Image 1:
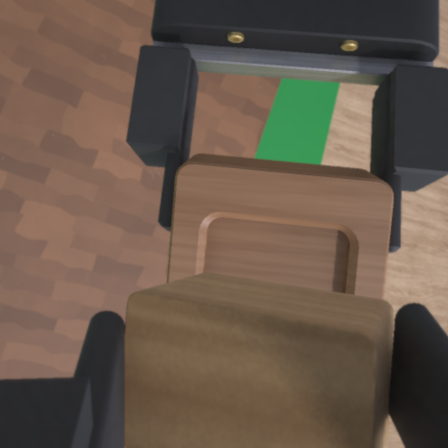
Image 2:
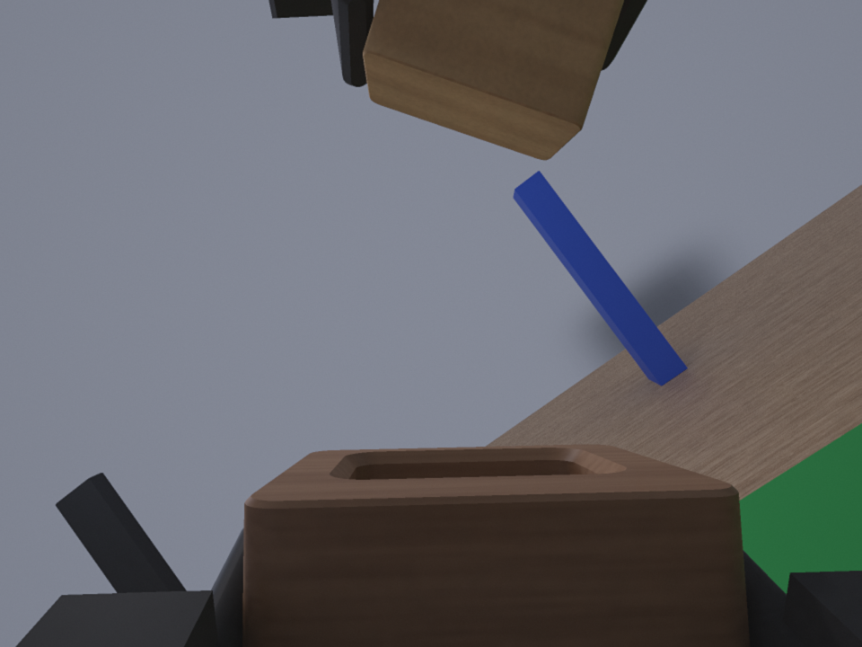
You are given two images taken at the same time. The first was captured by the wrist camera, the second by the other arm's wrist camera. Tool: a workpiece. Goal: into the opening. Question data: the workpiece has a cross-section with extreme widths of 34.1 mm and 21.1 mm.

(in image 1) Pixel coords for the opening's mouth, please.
(274, 272)
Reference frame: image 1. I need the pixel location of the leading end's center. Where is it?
(285, 348)
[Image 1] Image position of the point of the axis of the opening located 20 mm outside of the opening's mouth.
(277, 298)
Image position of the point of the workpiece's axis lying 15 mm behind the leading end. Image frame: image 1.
(257, 373)
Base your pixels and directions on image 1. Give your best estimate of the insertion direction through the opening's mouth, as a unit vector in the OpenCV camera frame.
[0.11, -0.04, 0.99]
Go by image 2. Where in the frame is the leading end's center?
(466, 113)
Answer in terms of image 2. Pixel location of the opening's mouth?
(471, 460)
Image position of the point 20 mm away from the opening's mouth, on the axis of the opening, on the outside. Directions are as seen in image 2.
(467, 336)
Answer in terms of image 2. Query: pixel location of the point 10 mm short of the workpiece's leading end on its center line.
(484, 53)
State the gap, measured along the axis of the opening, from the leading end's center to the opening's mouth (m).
0.056
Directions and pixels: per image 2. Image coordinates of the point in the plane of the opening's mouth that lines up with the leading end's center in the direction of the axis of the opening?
(475, 464)
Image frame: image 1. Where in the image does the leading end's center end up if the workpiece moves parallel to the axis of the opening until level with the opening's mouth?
(275, 256)
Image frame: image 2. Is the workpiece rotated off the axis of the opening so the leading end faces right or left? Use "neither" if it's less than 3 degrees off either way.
Left
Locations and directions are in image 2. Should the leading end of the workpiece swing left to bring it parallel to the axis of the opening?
No
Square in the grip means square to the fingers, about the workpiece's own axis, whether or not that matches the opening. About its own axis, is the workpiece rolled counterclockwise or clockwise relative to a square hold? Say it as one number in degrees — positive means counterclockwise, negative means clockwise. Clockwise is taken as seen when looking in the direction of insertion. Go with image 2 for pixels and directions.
-6
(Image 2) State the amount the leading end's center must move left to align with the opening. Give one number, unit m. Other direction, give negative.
0.001
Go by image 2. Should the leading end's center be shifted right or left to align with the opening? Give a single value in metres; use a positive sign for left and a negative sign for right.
0.001
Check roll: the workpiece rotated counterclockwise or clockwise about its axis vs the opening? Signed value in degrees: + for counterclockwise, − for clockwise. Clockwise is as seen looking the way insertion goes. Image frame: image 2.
2
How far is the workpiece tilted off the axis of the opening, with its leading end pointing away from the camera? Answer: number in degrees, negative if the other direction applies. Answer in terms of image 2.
6
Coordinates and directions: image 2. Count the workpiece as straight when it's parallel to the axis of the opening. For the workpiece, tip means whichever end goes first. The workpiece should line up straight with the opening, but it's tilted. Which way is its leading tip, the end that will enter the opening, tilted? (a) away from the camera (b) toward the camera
a
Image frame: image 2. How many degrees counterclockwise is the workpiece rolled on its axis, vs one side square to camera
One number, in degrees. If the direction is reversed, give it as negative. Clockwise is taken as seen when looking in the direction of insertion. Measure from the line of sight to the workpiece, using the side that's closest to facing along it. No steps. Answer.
1
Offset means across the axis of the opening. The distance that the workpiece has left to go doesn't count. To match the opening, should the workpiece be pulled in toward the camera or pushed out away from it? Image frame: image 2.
Pushed out
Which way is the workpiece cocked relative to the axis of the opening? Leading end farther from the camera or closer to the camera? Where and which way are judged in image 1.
Farther
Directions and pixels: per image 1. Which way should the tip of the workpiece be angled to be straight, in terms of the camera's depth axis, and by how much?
Toward the camera, 12°
